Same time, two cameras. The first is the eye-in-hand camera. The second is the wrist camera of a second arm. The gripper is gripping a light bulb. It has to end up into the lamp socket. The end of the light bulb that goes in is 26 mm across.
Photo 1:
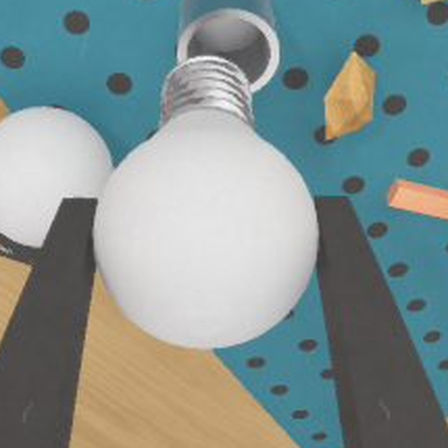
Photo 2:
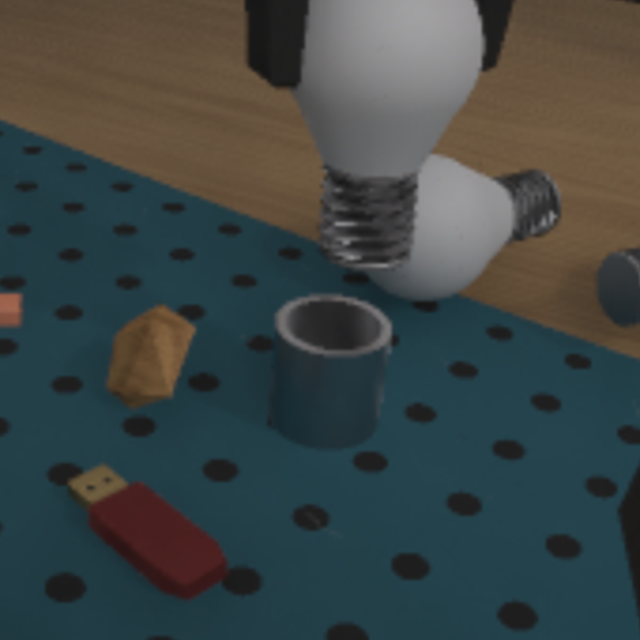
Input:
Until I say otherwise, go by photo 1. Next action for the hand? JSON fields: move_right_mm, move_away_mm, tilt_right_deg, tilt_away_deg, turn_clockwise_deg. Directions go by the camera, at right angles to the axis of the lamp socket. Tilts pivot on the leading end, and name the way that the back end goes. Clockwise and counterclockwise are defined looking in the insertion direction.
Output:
{"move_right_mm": 6.9, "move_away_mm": 0.5, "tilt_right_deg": 0, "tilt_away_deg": -4, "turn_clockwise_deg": 0}

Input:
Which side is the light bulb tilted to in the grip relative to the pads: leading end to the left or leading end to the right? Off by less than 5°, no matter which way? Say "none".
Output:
none
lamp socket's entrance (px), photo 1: (228, 55)
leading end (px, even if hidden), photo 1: (206, 90)
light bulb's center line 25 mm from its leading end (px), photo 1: (206, 146)
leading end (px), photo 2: (364, 252)
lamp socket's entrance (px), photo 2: (333, 324)
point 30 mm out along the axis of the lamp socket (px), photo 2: (344, 226)
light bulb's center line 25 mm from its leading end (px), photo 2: (371, 164)
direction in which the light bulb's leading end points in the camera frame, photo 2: [-0.05, 0.95, 0.31]
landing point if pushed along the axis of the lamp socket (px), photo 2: (356, 320)
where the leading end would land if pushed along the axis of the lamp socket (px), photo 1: (206, 54)

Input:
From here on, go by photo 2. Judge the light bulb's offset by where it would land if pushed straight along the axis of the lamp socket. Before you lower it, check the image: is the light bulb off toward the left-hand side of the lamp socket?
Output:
No

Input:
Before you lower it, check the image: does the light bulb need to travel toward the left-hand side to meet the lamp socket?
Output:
Yes
